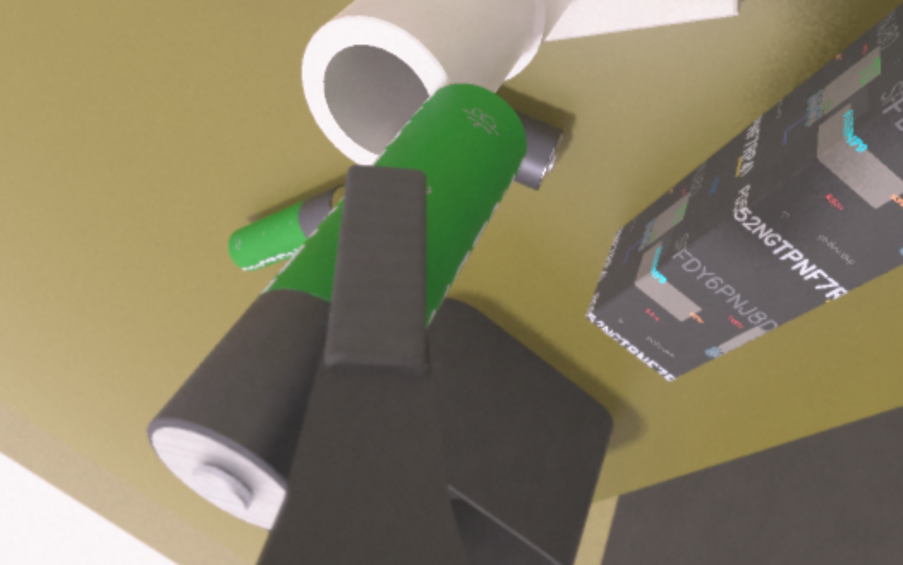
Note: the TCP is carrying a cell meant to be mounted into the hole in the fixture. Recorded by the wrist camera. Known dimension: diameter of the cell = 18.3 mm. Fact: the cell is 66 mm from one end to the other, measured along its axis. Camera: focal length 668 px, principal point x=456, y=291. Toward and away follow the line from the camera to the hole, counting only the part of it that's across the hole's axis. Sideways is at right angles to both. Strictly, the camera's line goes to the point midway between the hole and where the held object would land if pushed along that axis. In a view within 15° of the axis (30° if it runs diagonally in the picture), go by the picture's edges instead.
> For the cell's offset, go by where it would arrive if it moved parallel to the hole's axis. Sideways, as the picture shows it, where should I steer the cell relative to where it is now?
Further left

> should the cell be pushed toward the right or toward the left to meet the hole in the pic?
toward the left
